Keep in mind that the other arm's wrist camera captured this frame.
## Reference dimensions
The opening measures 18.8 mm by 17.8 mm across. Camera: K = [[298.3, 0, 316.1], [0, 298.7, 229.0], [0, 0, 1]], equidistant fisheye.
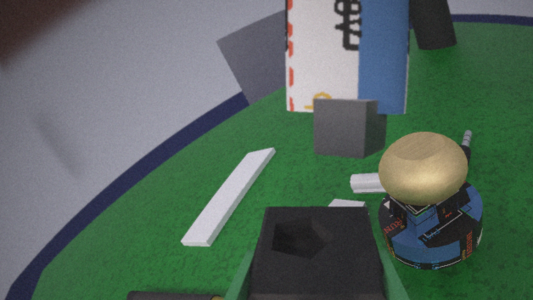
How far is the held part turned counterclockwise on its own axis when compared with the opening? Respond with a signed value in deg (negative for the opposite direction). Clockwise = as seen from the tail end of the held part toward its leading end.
0

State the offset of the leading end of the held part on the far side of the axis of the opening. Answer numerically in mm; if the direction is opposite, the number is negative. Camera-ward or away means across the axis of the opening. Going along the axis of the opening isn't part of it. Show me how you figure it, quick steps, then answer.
Leading end at (346,148), opening at (300,236)
Gap along the axis ≈ 28.3 mm
Pushed straight in, it lands at (340,240)
Its miss has a component of 3.6 px towards the camera
Scale that way ≈ 2.31 px/mm
Offset = 3.6 / 2.31 = 1.6 mm
Final answer: -1.6

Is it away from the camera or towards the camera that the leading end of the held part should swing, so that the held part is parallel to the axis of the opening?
away

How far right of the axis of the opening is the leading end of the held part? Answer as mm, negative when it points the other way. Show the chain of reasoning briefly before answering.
Leading end at (346,148), opening at (300,236)
Gap along the axis ≈ 28.3 mm
Pushed straight in, it lands at (340,240)
Its miss has a component of 39.7 px right
Scale that way ≈ 3.49 px/mm
Offset = 39.7 / 3.49 = 11.4 mm
Final answer: 11.4
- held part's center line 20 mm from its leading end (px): (348,61)
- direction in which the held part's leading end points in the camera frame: [0.00, 0.86, 0.51]
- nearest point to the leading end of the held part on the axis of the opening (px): (297,145)
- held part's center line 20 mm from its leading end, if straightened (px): (349,62)
